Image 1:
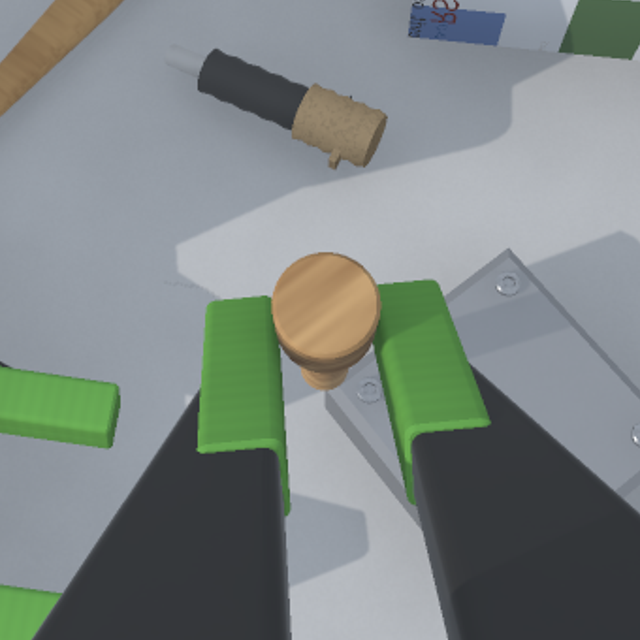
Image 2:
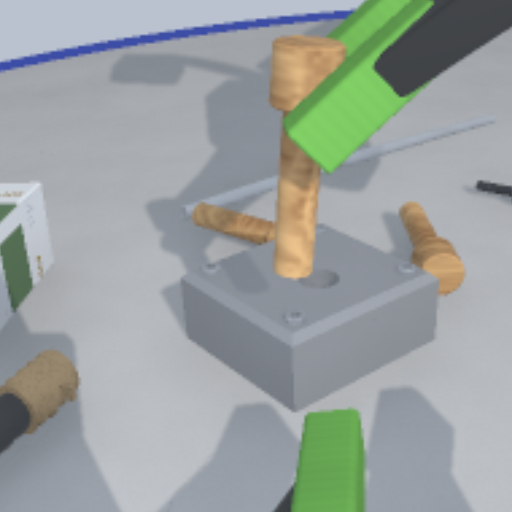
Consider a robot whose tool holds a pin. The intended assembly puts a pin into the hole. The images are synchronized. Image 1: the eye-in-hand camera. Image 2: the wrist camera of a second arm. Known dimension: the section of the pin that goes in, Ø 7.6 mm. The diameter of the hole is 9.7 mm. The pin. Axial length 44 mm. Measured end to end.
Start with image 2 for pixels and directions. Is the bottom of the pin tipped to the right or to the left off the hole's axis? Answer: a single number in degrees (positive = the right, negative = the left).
-5
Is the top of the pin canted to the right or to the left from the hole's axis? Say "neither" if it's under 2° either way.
Right
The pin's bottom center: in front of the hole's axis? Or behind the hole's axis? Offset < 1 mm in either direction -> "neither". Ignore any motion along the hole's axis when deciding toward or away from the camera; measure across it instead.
In front
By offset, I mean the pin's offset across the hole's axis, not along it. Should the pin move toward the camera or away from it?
away
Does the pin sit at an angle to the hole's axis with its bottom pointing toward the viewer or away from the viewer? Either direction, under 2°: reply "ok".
ok
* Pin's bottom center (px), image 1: (324, 366)
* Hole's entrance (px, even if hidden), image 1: (480, 425)
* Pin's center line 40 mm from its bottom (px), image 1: (325, 311)
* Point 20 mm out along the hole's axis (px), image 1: (499, 399)
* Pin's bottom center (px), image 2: (292, 269)
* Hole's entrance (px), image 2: (318, 278)
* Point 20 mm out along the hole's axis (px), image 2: (317, 197)
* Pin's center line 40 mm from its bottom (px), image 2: (307, 63)
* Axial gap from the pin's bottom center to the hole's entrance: 15.7 mm
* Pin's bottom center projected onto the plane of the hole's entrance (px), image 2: (295, 339)
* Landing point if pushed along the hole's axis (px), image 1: (324, 389)
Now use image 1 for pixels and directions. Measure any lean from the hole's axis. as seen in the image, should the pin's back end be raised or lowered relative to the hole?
it should be raised.
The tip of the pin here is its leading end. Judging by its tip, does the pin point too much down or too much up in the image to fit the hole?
up
